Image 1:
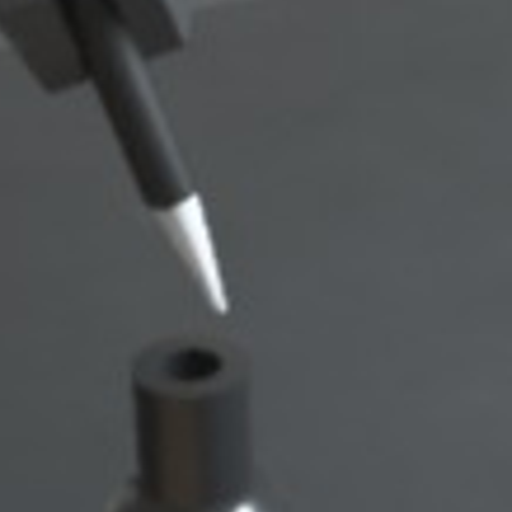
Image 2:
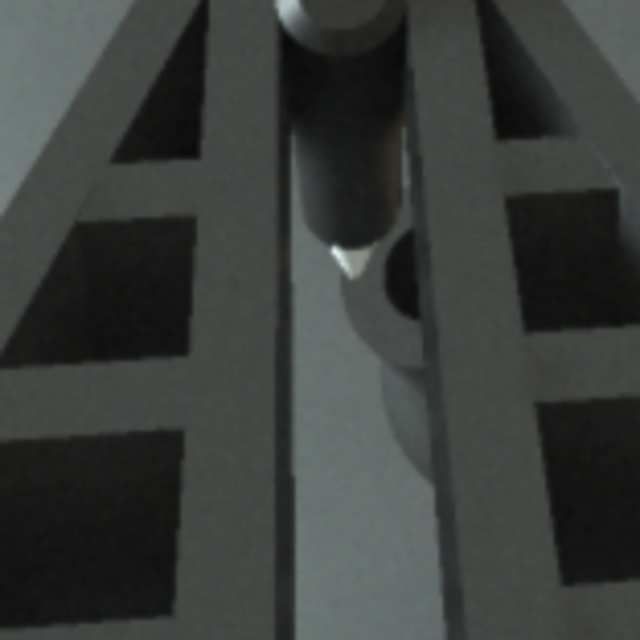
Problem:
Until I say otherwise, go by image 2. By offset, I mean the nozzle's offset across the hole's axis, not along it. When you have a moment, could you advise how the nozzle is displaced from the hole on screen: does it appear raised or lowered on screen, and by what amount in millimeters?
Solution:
Lowered, 1.9 mm
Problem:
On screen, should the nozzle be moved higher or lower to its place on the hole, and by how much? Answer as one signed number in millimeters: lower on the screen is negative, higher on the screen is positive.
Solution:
+1.9 mm
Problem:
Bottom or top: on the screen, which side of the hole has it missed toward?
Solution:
bottom
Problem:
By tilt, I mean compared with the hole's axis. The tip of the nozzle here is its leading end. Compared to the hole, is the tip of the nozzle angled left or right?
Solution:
Left.
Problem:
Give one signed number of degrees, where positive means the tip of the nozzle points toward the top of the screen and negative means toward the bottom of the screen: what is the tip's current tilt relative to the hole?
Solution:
4
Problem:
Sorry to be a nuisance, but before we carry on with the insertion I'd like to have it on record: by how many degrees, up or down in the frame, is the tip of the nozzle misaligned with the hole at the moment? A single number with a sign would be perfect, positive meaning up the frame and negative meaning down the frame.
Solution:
+4°
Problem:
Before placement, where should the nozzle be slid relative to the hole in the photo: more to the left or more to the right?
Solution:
It should be slid more to the right.
